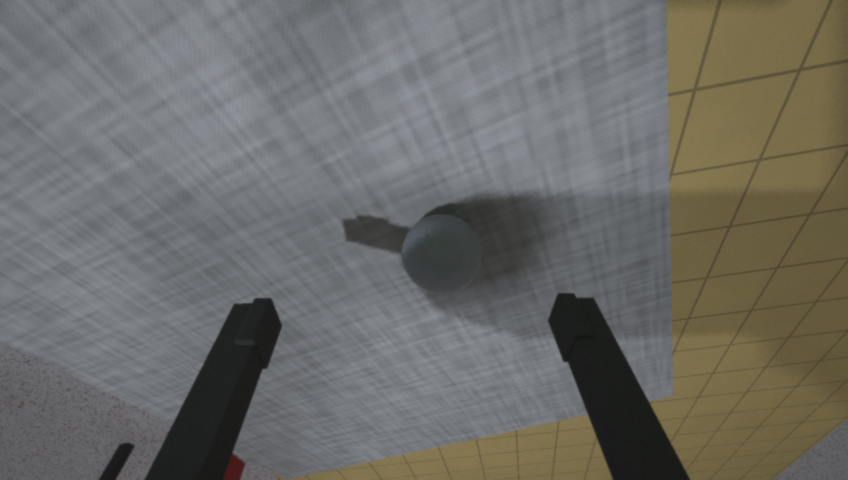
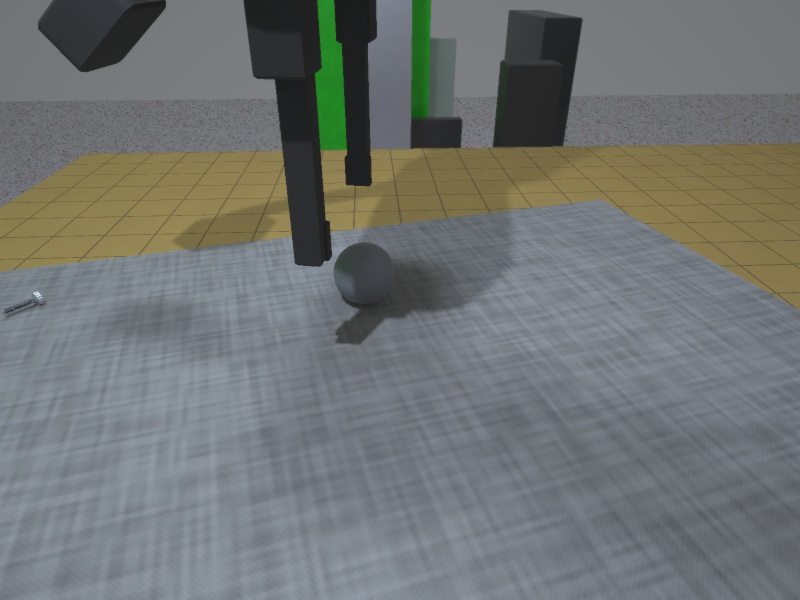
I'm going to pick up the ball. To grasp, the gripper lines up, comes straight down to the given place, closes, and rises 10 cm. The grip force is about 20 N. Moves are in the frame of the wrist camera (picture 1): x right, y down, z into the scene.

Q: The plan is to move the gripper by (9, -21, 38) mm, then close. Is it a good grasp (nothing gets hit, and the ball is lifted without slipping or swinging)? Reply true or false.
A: true

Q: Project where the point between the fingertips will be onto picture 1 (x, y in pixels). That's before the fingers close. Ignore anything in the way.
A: (439, 241)

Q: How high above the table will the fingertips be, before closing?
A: 9 mm

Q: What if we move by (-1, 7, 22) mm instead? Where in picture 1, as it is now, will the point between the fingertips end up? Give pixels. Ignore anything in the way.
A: (414, 315)

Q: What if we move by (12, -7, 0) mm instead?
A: (453, 287)
